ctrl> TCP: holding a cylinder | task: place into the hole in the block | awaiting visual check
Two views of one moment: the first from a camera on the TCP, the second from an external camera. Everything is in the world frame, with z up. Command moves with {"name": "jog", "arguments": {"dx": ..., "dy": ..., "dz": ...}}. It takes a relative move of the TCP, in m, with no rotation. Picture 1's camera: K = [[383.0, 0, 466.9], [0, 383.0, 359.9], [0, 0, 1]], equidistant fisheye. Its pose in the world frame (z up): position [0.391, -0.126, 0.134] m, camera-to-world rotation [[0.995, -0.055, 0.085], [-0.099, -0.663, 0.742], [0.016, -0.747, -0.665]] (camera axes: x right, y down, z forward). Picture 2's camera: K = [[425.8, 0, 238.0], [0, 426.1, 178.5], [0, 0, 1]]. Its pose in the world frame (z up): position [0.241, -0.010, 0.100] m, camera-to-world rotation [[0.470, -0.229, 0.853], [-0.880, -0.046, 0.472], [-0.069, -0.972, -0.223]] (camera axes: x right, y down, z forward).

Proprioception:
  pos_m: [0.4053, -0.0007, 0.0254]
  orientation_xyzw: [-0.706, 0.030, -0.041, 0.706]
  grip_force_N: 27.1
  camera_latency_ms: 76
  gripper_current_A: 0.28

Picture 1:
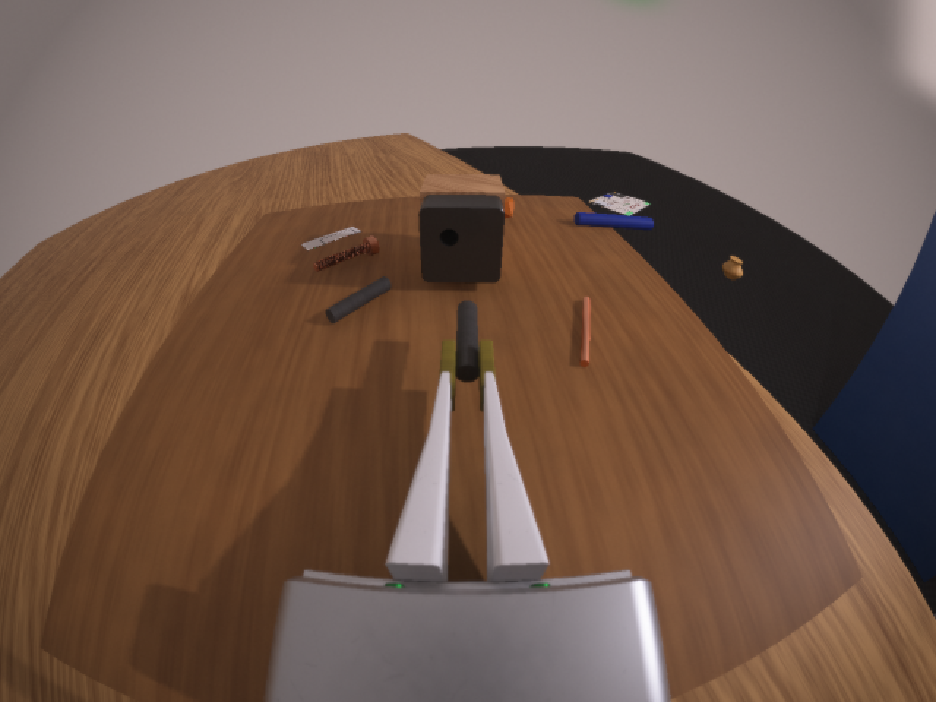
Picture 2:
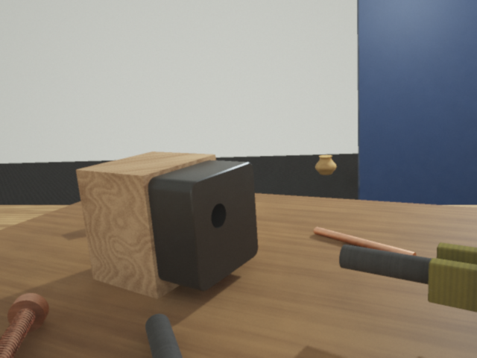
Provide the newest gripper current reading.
0.28 A
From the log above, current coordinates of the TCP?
[0.4053, -0.0007, 0.0254]
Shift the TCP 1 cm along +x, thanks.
{"name": "jog", "arguments": {"dx": 0.0100, "dy": 0.0000, "dz": 0.0000}}
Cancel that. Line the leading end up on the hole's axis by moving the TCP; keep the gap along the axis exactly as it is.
{"name": "jog", "arguments": {"dx": -0.0113, "dy": 0.0011, "dz": 0.0147}}
